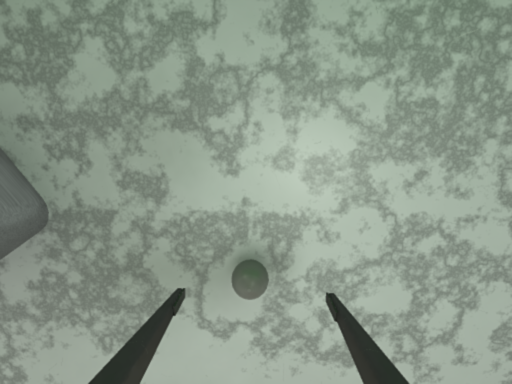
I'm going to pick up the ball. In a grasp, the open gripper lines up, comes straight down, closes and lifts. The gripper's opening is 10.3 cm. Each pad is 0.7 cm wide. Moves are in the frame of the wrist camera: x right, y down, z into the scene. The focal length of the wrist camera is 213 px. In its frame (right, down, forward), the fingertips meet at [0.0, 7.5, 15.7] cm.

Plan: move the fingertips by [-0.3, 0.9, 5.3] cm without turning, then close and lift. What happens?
It's held firmly, and lifts cleanly.

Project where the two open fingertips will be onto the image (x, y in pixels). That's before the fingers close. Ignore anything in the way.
[200, 275] and [304, 278]

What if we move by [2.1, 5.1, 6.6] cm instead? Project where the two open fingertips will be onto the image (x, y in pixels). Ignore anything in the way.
[226, 311] and [325, 314]

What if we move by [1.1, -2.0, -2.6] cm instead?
[189, 280] and [357, 285]
